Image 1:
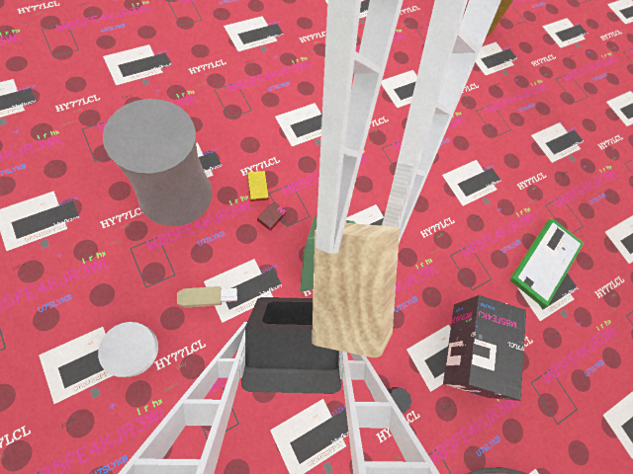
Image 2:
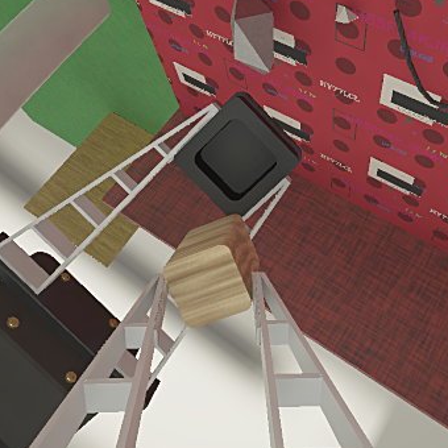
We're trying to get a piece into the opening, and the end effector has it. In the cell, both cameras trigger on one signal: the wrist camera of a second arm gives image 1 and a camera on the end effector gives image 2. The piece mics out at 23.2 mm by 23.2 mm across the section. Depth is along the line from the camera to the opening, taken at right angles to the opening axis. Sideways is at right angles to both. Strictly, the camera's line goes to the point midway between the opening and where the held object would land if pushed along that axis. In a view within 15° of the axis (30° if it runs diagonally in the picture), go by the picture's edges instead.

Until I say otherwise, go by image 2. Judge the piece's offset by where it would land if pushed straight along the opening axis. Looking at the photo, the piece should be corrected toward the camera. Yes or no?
Yes
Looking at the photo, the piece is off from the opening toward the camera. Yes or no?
No
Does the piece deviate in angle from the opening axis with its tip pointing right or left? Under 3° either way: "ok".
ok
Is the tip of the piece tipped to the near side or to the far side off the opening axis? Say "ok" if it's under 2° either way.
ok
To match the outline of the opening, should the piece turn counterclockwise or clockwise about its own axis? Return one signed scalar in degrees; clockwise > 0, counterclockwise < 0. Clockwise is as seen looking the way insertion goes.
-22
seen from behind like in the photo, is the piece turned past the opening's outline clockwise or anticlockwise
clockwise
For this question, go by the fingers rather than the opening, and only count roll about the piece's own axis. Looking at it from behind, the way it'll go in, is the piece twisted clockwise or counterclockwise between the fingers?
counterclockwise
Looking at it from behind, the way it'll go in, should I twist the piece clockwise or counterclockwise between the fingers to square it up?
clockwise
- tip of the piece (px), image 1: (353, 336)
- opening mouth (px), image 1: (294, 312)
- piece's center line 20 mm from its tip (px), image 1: (356, 280)
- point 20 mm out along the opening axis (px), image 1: (295, 265)
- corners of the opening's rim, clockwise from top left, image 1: (268, 301), (323, 302), (325, 325), (260, 323)
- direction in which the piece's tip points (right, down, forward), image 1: [-0.03, 0.98, 0.18]
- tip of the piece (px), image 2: (223, 249)
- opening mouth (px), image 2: (235, 160)
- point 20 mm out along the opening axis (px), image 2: (228, 169)
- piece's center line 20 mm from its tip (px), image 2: (215, 267)
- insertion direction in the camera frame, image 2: [0.09, -0.18, 0.98]
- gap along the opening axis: 2.6 mm
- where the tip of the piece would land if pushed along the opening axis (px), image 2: (224, 246)
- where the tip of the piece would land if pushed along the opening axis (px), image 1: (353, 343)
